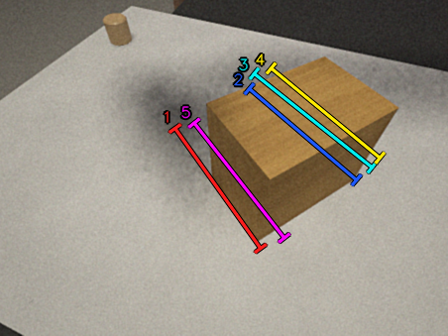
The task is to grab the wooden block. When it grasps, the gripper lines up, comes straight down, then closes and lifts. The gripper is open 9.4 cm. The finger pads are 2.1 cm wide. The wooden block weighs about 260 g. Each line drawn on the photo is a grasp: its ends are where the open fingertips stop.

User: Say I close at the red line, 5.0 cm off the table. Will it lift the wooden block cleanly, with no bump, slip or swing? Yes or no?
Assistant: No
